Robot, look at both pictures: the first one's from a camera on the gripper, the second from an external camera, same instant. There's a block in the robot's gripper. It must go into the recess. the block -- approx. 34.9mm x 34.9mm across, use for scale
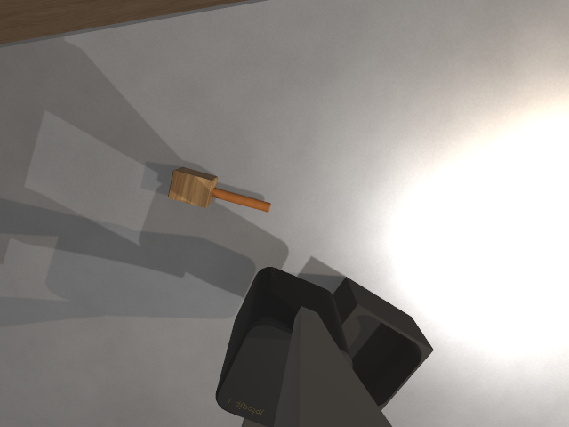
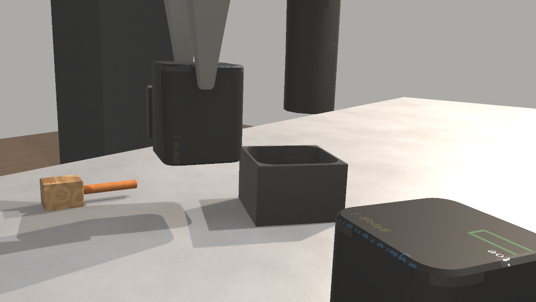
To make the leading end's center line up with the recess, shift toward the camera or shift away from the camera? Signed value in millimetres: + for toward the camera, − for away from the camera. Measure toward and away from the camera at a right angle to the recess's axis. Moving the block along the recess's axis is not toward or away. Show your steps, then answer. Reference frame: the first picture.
The first picture: leading end at (283, 312), recess at (367, 362)
The second picture: leading end at (196, 155), recess at (290, 154)
Let g be the gap along the axis, d the offset away from the first picture's camera, and s the offset to the right in the first picture
s ≈ -31.3 mm
In the first picture it looks -27.4 mm out along the axis: 0.64 g + 0.76 d + 0.11 s = -27.4
In the second picture it looks -2.6 mm out along the axis: 0.98 g - 0.1 d + 0.19 s = -2.6
Solving: g = 0.2 mm, d = -31.7 mm
Answer: -31.7
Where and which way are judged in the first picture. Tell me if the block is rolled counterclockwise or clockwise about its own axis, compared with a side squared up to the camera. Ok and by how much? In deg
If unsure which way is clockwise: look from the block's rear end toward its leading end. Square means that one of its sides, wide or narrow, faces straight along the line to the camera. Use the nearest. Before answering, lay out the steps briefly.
Across its leading end, its midline runs from (247, 297) to (319, 327)
Square to the camera, that would run from (244, 312) to (323, 312)
So it's rolled about 24° clockwise
Answer: clockwise, 24°
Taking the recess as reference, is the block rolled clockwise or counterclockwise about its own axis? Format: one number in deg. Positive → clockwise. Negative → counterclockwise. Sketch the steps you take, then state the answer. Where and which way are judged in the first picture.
Across its leading end, its midline runs from (247, 297) to (319, 327)
Matched to the recess, that would run from (250, 293) to (316, 331)
So it's rolled about 8° counterclockwise
Answer: -8
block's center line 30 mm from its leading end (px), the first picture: (283, 359)
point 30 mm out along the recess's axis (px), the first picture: (387, 419)
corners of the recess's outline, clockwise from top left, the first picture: (358, 308), (429, 351), (376, 412), (307, 373)
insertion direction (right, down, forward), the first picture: [0.00, -0.25, 0.97]
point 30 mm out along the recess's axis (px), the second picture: (293, 90)
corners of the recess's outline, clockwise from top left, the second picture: (243, 146), (315, 145), (343, 162), (260, 165)
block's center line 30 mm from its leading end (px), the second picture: (196, 88)
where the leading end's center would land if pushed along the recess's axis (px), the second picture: (196, 155)
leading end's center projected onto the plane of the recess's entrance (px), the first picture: (283, 312)
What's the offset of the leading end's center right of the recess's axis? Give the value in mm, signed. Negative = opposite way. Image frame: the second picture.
-43.5
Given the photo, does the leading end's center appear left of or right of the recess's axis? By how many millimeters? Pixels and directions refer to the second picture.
left, 43.5 mm
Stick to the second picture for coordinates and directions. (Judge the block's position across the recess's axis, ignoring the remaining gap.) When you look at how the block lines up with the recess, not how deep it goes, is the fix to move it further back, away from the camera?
Yes
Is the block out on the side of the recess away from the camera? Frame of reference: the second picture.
No
